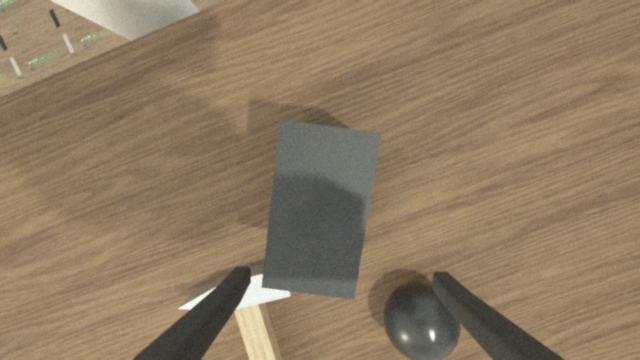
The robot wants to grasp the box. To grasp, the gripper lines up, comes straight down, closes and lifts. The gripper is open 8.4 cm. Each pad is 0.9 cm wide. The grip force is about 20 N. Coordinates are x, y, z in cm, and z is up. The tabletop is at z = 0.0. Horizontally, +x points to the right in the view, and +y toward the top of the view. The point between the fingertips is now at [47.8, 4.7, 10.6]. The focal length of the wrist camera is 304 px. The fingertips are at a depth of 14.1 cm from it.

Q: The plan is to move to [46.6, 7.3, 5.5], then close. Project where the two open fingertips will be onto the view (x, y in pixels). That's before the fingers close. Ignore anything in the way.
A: [250, 199] and [385, 202]

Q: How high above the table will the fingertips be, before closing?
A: 5.5 cm

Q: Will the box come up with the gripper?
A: Yes

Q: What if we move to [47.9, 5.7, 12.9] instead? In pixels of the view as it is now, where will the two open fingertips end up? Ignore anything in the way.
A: [241, 278] and [459, 284]

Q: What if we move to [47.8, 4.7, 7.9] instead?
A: [262, 253] and [414, 257]

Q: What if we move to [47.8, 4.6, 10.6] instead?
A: [250, 279] and [432, 284]

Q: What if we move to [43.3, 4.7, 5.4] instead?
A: [199, 238] and [332, 241]
